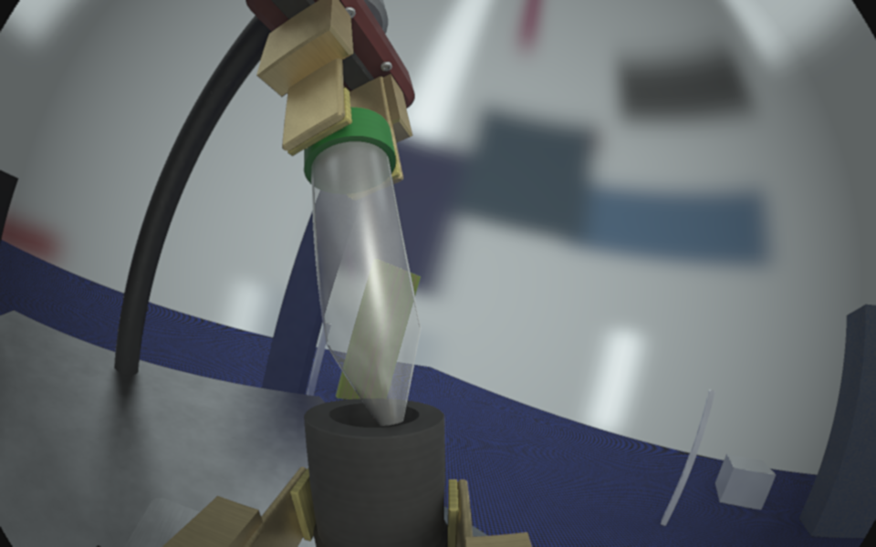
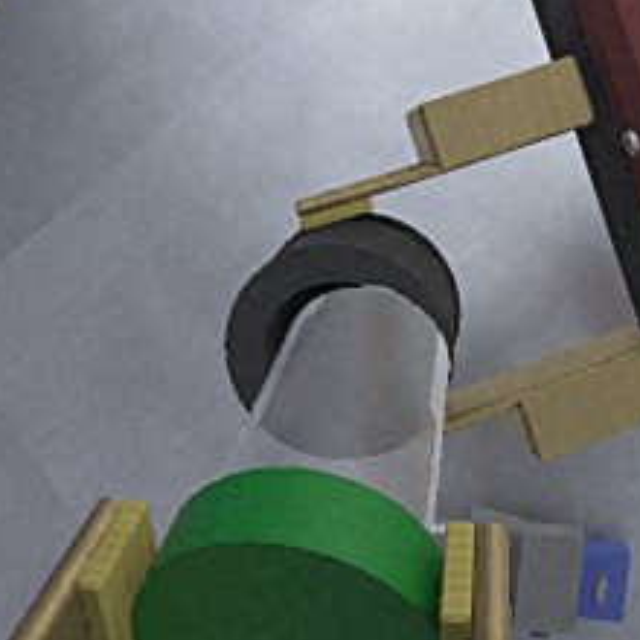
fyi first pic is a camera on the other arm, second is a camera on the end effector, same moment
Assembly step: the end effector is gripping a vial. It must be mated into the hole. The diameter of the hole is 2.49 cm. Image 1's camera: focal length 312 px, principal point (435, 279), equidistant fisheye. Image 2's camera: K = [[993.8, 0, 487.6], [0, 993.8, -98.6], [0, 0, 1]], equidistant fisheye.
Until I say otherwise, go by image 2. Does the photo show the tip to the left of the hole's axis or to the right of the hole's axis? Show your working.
Tip at (382, 303), hole at (337, 354)
Gap along the axis ≈ 0.9 mm
Pushed straight in, it lands at (382, 302)
Its miss has a component of 45.5 px to the right
Scale that way ≈ 6.04 px/mm
Offset = 45.5 / 6.04 = 7.5 mm
Answer: Right
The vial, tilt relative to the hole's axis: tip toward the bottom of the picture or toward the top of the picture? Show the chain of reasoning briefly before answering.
Tip at (382, 303)
50 mm back along its center line: (337, 466)
If it were straight, that would be at (352, 377)
The difference has a component of 93.3 px toward the bottom of the picture
At about 7.9 px/mm, that's 93.3 / 7.9 = 11.8 mm
Its back end leans asin(11.8 / 50) = 14° that way, so its tip points toward the top of the picture
Answer: Up
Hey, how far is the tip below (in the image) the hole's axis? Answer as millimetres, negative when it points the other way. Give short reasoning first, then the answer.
Tip at (382, 303), hole at (337, 354)
Gap along the axis ≈ 0.9 mm
Pushed straight in, it lands at (382, 302)
Its miss has a component of 53.3 px toward the top of the picture
Scale that way ≈ 5.77 px/mm
Offset = 53.3 / 5.77 = 9.2 mm
Answer: -9.2
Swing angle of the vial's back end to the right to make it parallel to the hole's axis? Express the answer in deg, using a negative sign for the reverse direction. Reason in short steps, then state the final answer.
Tip at (382, 303)
50 mm back along its center line: (337, 466)
If it were straight, that would be at (352, 377)
The difference has a component of 17.9 px to the left
At about 8.58 px/mm, that's 17.9 / 8.58 = 2.1 mm
Its back end leans asin(2.1 / 50) = 2° that way, so its tip points to the right
Answer: 2
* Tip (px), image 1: (391, 422)
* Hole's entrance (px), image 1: (374, 413)
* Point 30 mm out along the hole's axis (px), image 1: (373, 305)
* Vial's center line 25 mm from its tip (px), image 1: (371, 323)
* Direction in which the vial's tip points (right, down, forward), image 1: [0.21, 0.94, -0.26]
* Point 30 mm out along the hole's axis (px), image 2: (313, 401)
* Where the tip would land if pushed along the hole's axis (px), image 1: (391, 426)
